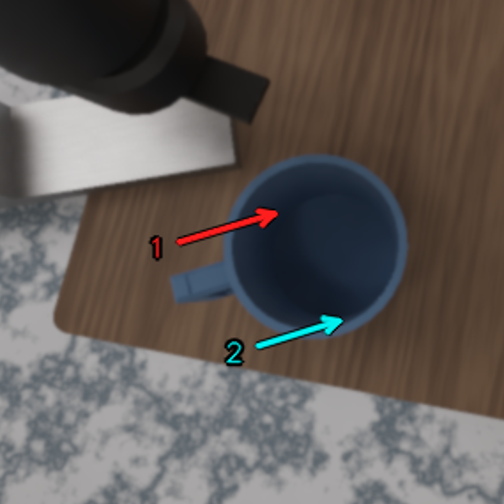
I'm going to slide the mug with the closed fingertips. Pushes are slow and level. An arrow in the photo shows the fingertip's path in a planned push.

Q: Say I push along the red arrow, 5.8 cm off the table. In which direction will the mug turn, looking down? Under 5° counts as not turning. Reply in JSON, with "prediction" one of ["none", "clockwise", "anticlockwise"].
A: {"prediction": "clockwise"}
